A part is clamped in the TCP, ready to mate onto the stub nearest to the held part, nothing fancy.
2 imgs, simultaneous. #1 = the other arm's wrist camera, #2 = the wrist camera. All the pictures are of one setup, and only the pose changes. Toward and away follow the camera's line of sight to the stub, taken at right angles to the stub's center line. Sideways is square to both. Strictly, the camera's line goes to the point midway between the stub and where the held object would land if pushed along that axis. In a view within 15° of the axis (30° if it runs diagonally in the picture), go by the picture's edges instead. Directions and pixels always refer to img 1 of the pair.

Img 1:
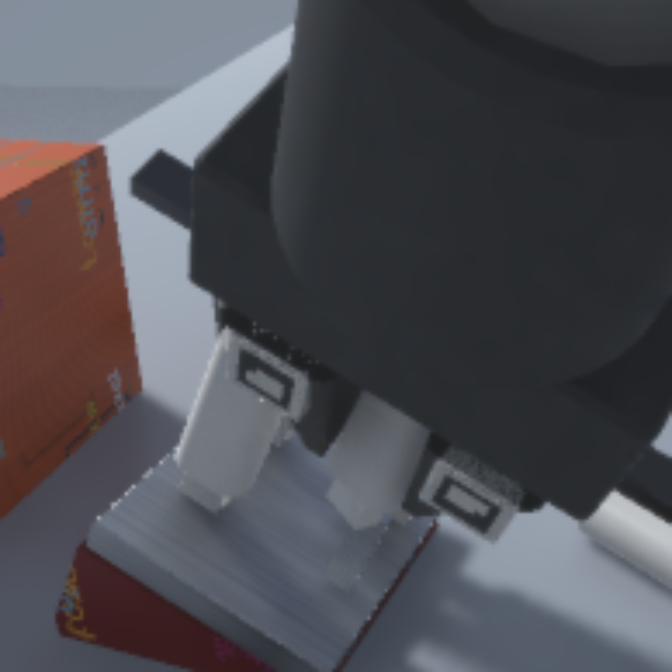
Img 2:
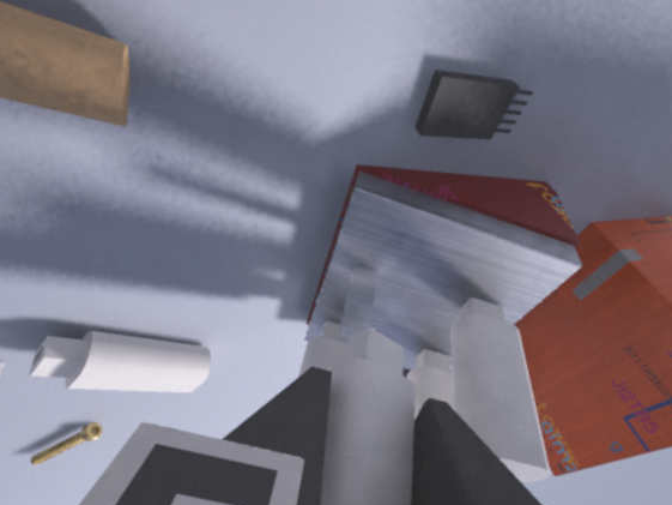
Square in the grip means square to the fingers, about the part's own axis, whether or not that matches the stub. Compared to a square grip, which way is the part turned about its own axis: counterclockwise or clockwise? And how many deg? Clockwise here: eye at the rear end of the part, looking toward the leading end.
Clockwise, 26°
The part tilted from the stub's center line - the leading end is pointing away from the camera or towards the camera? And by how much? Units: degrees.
Towards, 3°
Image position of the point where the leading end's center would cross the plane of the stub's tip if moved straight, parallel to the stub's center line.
(346,519)
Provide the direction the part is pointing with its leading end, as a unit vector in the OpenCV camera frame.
[-0.38, 0.73, 0.57]

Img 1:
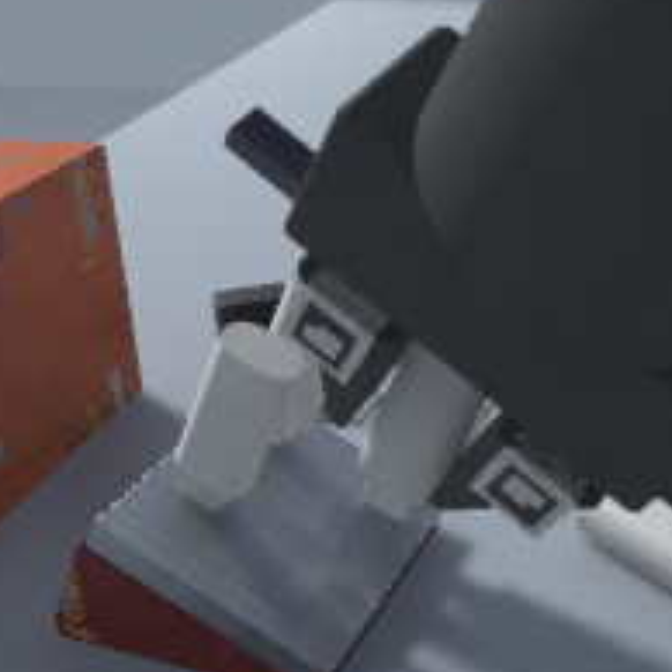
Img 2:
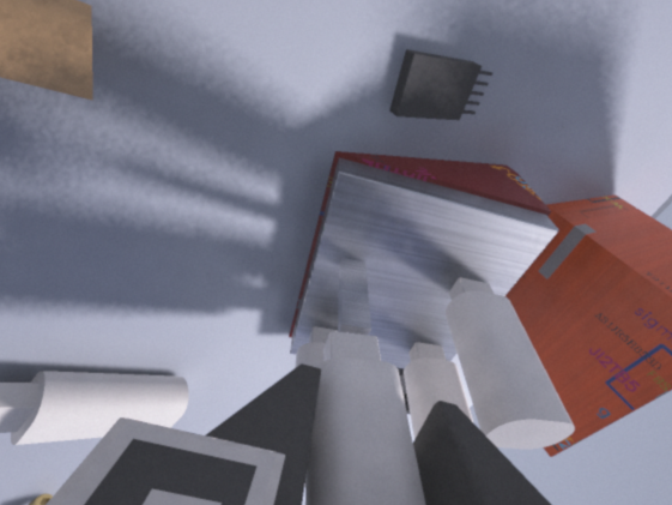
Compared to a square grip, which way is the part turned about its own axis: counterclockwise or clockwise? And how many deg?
Counterclockwise, 1°
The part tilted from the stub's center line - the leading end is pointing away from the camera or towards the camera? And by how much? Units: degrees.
0°
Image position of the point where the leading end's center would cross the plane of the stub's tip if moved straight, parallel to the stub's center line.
(382,512)
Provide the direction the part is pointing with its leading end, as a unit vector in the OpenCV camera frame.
[-0.32, 0.74, 0.60]

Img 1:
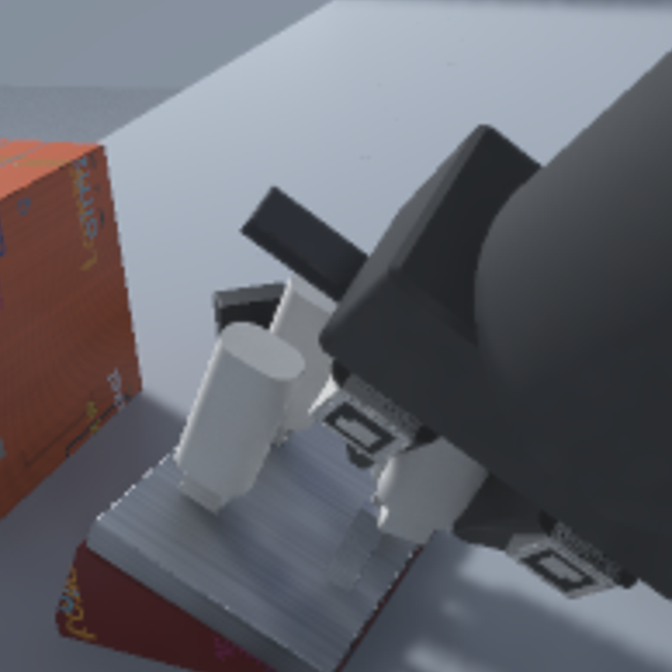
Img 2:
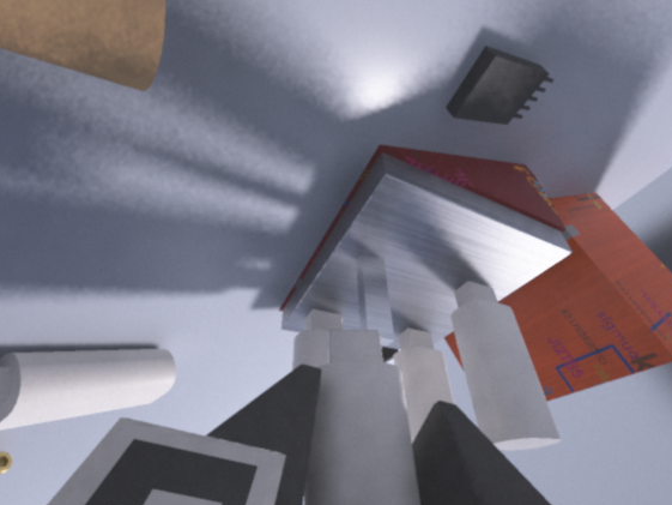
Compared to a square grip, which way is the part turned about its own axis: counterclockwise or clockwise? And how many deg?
Counterclockwise, 9°
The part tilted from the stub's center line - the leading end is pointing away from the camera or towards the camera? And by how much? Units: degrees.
Away, 2°
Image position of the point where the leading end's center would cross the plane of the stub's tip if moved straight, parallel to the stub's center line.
(402,528)
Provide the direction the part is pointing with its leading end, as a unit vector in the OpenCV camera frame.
[-0.37, 0.69, 0.63]

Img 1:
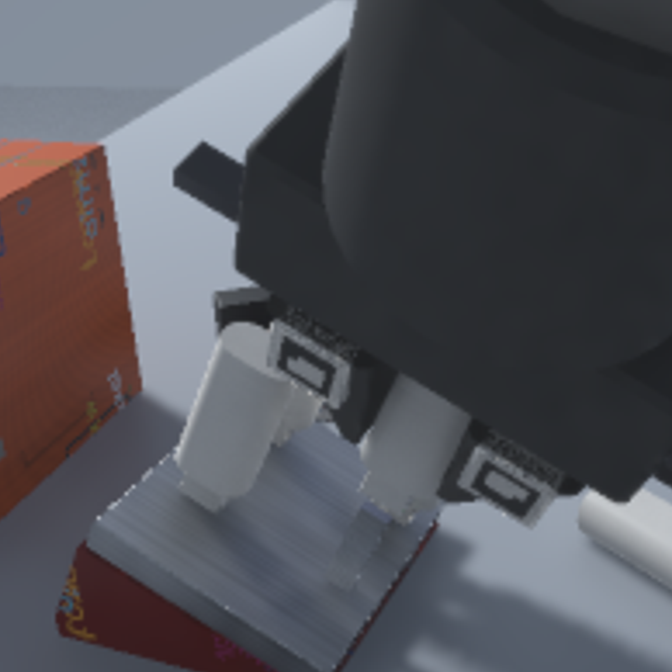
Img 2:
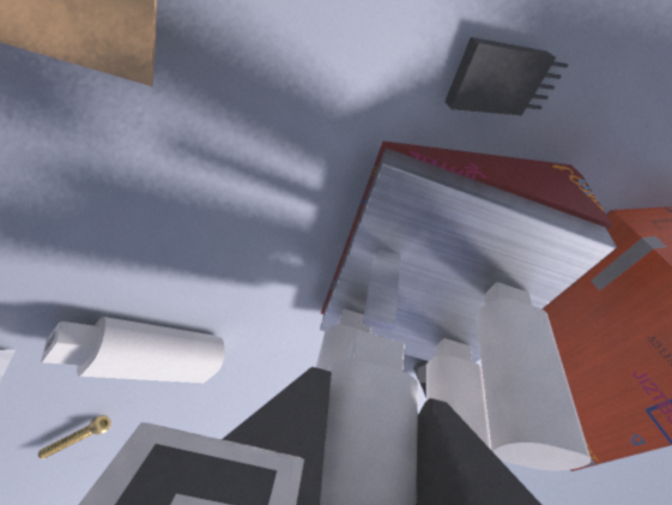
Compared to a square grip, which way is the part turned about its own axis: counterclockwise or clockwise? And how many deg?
0°
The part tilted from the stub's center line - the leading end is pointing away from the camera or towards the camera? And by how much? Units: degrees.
0°
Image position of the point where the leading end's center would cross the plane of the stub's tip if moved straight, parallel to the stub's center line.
(376,511)
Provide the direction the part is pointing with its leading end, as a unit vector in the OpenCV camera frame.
[-0.37, 0.71, 0.60]

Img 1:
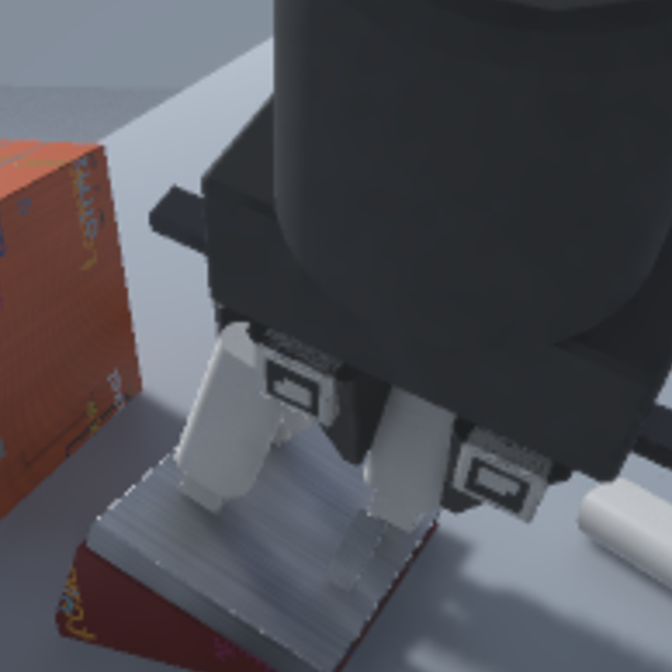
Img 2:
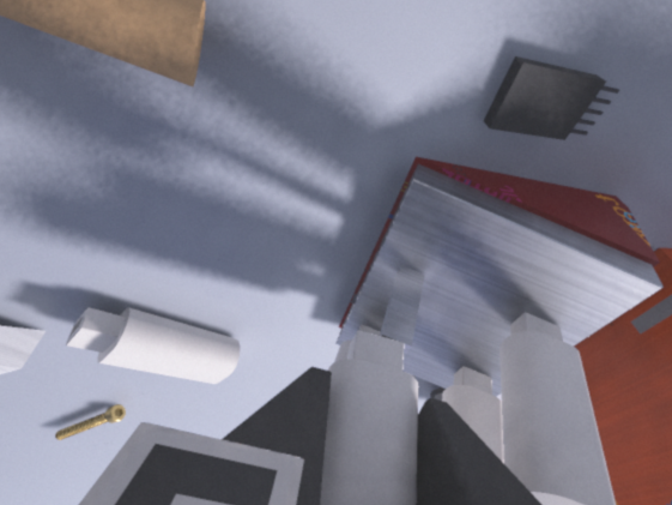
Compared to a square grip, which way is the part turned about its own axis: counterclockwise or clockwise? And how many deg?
0°
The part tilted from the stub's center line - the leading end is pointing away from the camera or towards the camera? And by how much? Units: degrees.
Towards, 2°
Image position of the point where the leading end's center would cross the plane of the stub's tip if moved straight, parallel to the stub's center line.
(393,518)
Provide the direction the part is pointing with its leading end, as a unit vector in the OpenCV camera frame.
[-0.26, 0.78, 0.57]

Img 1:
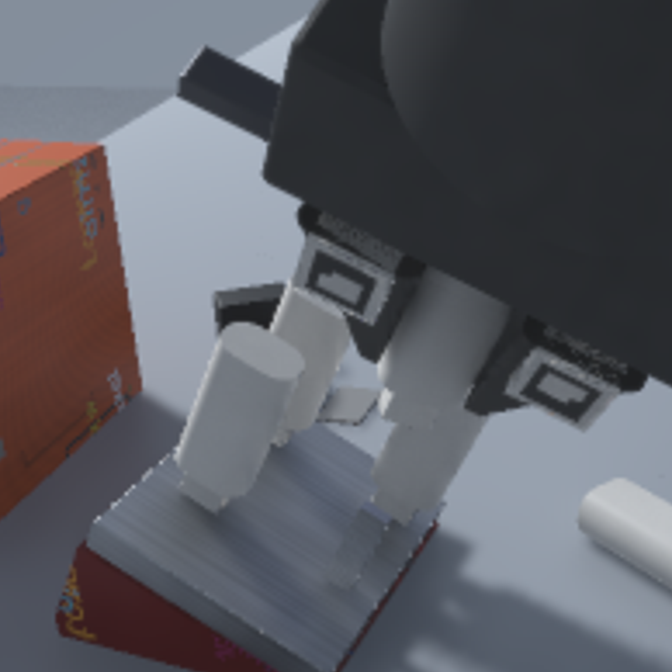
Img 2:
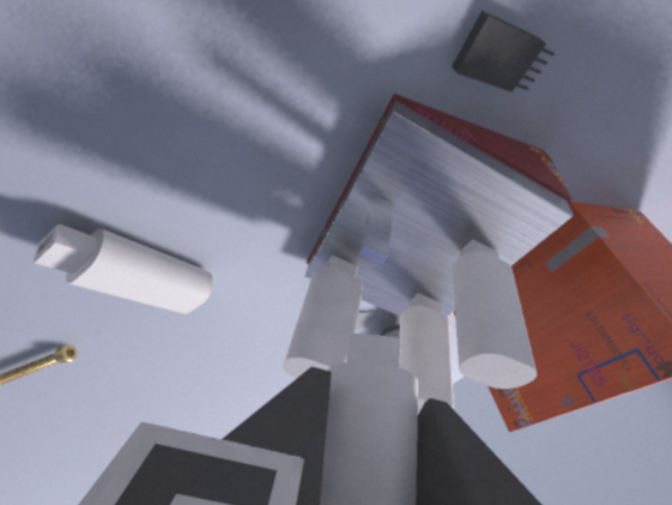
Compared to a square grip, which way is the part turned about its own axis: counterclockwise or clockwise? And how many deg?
Counterclockwise, 20°
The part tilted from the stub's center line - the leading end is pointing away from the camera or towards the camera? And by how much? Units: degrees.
0°
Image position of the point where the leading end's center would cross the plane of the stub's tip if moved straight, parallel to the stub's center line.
(361,495)
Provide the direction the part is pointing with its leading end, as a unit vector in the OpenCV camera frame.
[-0.37, 0.71, 0.60]
